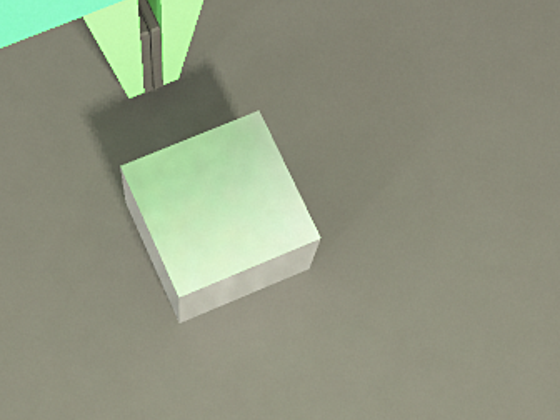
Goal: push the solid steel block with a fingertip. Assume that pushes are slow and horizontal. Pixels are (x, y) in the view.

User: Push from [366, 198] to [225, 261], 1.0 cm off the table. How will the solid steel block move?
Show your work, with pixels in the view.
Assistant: In the view, it goes mostly left.
The center of mass is at [218, 219].
The push's line passes below the center of mass.
Pushing left, below the center of mass, turns it clockwise.
Answer: It slides, and turns clockwise by about 25° (seen from above).
